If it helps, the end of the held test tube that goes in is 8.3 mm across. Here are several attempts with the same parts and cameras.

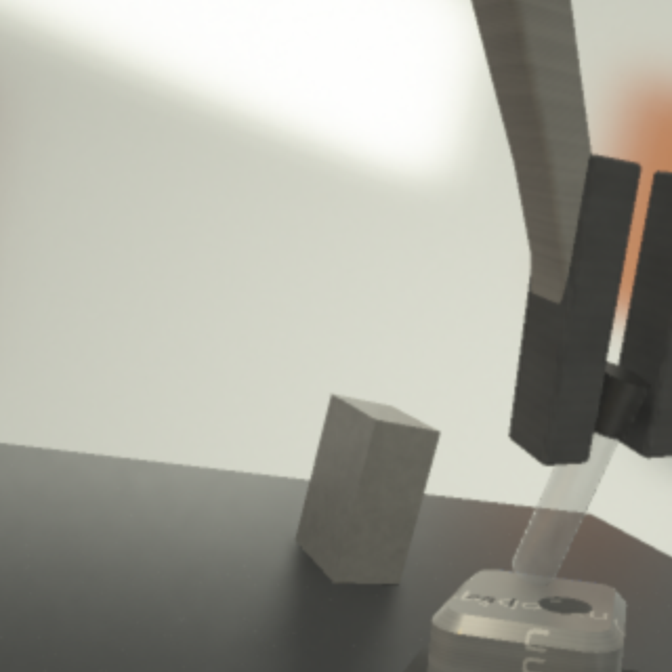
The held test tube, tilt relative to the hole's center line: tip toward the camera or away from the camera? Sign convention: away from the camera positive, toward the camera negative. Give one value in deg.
15

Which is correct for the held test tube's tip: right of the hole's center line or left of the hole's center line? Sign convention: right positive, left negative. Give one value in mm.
-6.4

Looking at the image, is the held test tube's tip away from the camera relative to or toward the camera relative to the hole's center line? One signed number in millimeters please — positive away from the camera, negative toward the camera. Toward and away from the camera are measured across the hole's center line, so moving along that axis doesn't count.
12.0

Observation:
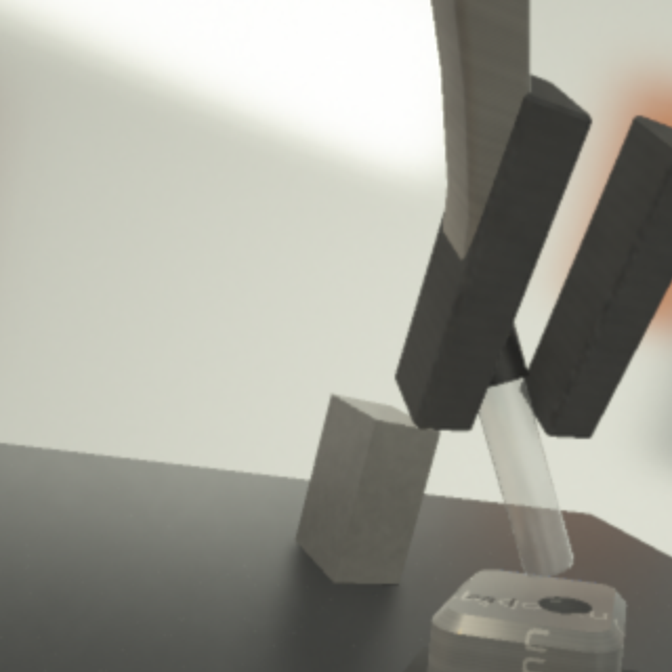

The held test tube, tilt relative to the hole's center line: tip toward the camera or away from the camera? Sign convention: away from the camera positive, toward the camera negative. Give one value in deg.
5

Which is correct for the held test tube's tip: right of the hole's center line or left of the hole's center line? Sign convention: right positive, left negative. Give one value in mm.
-3.2

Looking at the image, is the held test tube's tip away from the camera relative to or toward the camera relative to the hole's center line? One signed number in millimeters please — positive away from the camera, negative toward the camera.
-2.2

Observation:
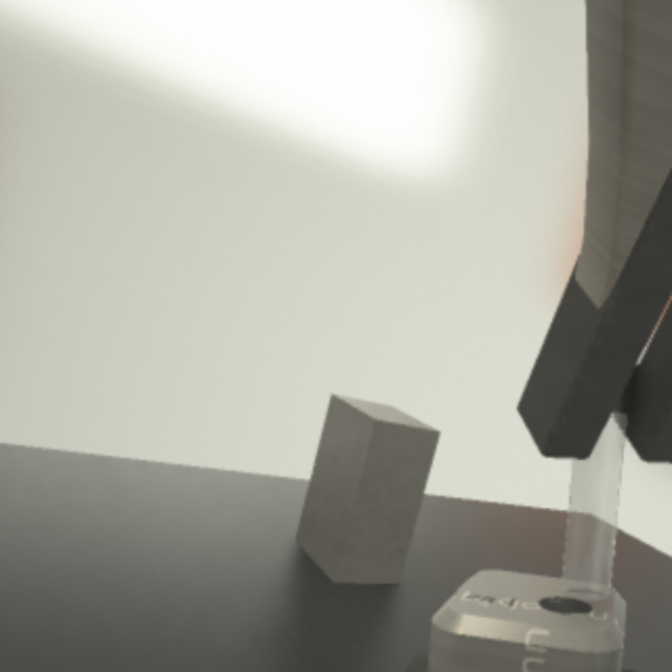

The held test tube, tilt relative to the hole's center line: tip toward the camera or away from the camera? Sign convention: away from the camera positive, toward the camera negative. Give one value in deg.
-2

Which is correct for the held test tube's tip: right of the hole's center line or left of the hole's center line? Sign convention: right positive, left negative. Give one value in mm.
3.1

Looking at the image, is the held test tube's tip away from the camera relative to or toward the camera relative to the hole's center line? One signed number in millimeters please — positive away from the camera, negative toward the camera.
2.0

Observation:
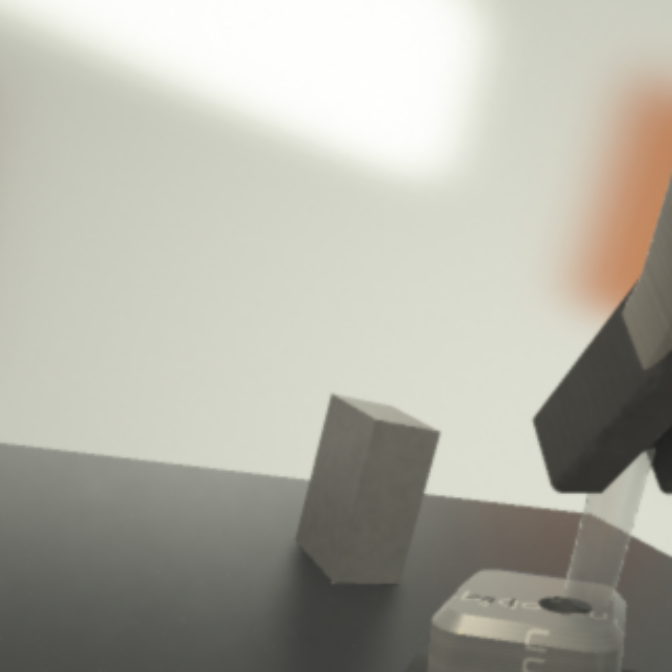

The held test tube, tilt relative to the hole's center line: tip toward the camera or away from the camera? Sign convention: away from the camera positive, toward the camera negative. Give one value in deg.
21

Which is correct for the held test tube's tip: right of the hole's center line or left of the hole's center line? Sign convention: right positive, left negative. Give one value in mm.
3.6

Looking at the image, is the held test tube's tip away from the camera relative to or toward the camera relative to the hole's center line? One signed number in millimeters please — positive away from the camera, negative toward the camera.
2.0

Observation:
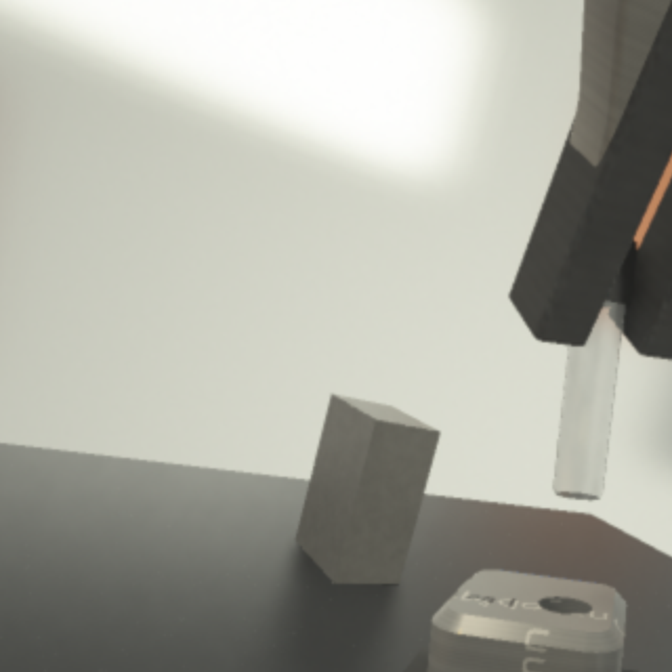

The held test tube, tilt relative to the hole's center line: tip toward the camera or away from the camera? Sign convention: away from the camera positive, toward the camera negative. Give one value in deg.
0

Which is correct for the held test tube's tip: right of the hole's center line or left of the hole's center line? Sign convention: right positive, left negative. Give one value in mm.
0.0

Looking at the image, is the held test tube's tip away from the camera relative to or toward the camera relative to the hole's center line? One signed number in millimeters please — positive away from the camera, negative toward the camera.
0.0

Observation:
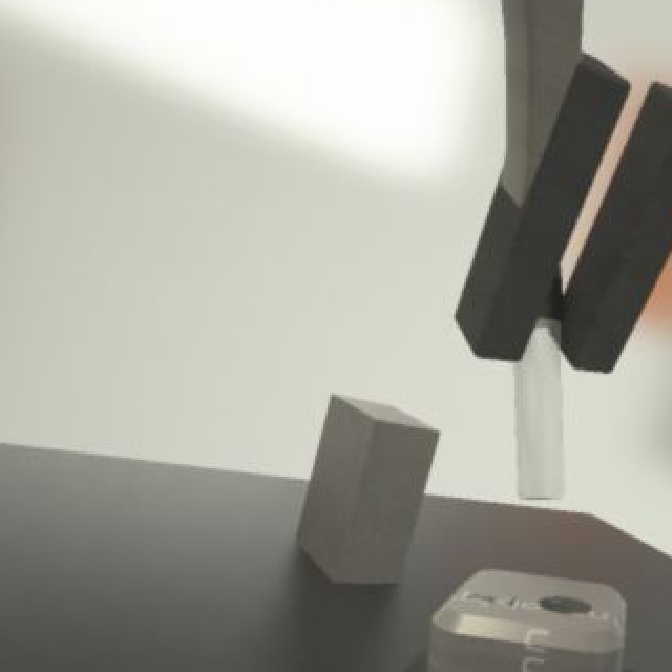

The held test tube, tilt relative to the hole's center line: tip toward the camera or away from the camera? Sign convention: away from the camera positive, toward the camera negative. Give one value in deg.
-6

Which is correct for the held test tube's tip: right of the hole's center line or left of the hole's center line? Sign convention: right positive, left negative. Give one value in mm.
-6.0

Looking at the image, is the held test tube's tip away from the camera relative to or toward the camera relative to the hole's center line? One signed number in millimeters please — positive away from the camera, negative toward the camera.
9.6

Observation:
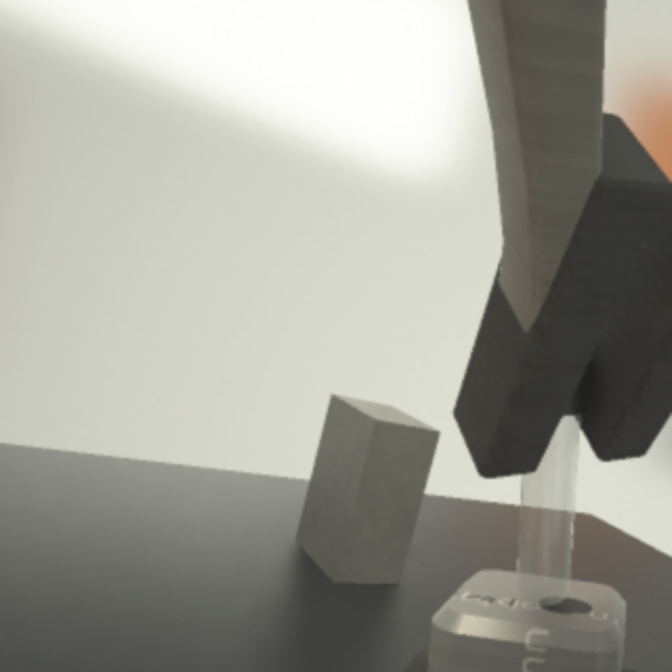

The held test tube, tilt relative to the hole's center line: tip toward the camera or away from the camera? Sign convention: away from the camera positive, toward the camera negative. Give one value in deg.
14

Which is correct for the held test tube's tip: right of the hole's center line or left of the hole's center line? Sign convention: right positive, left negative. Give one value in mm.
-3.9

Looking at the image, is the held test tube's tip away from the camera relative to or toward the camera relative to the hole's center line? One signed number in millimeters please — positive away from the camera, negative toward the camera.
-4.3

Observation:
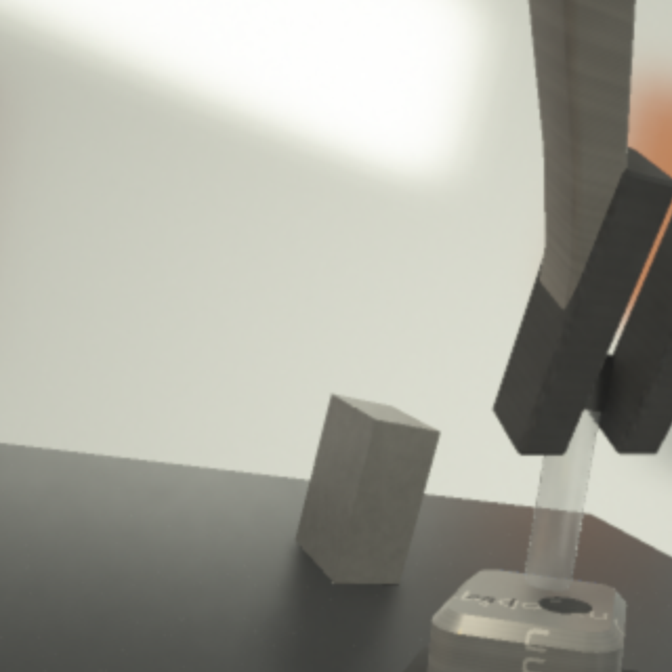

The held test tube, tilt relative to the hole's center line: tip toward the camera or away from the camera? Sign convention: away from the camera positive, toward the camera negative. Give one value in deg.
-1

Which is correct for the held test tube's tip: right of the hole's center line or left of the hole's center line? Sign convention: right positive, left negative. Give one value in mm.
-3.5

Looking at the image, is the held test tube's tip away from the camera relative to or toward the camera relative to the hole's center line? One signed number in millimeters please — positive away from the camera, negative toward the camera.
5.5
